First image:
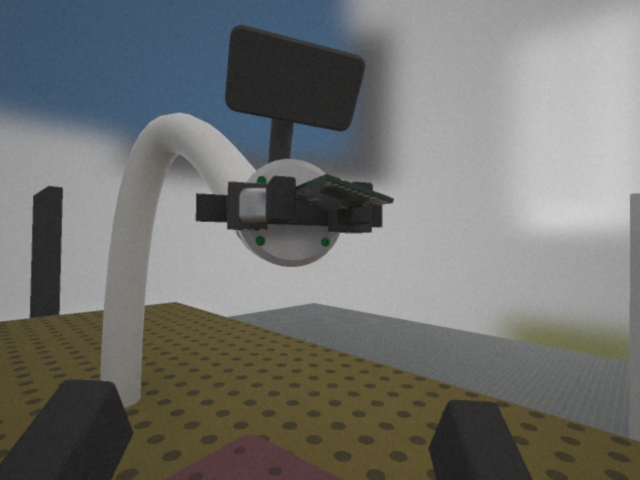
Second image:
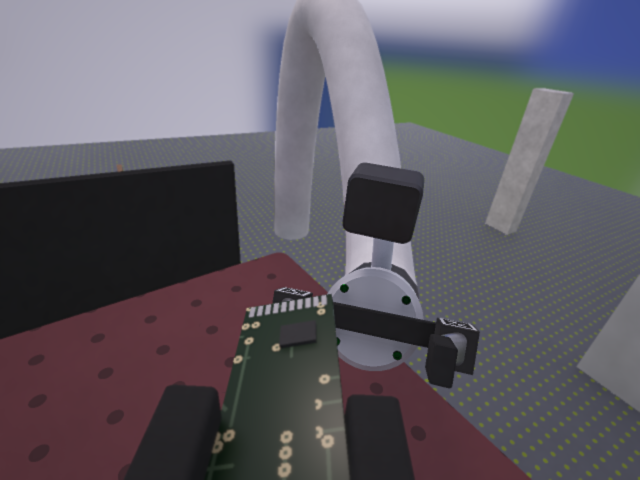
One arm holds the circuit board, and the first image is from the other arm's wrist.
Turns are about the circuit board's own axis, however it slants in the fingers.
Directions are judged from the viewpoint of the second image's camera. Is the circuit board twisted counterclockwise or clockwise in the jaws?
Counterclockwise
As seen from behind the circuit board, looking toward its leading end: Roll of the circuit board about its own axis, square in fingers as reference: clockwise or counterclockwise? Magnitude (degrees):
Counterclockwise, 14°
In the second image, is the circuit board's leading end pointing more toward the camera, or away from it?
Away
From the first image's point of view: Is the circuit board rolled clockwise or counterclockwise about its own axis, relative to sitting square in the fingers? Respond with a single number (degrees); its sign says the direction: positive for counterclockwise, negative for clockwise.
-14
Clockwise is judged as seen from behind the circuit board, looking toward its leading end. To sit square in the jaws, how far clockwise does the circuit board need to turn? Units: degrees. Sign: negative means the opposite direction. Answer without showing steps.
14
